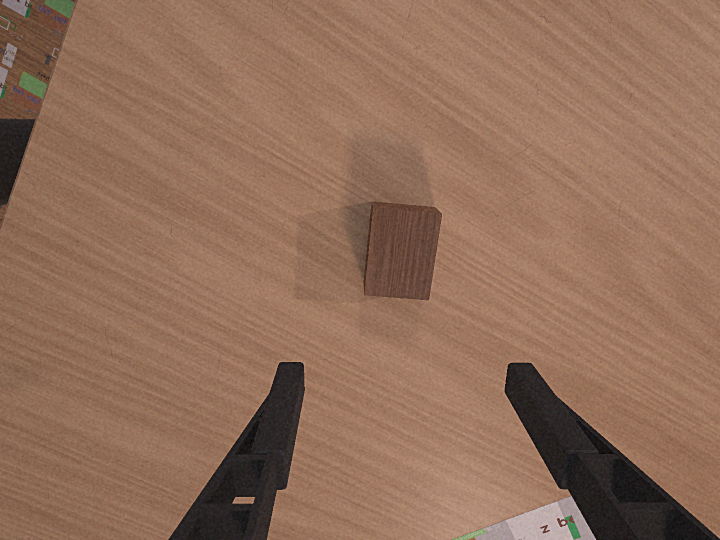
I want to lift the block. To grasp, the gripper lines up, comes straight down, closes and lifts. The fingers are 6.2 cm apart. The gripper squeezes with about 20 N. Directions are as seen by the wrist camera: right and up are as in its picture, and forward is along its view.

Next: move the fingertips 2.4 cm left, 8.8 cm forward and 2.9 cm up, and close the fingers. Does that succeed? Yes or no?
No

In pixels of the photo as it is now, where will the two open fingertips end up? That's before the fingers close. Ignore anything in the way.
[280, 278] and [401, 279]

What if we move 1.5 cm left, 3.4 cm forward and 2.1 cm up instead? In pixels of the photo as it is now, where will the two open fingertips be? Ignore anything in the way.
[277, 301] and [438, 301]

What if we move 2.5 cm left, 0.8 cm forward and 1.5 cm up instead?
[230, 326] and [420, 327]

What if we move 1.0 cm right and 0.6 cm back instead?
[335, 382] and [545, 383]

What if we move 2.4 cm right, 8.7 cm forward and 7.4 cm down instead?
[373, 478] and [494, 478]

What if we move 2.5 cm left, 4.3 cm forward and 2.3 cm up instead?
[257, 295] and [409, 296]

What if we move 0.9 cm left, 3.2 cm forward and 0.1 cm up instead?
[292, 354] and [455, 354]

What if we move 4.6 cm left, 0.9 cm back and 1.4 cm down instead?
[139, 434] and [356, 434]

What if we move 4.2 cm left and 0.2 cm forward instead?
[171, 375] and [369, 375]
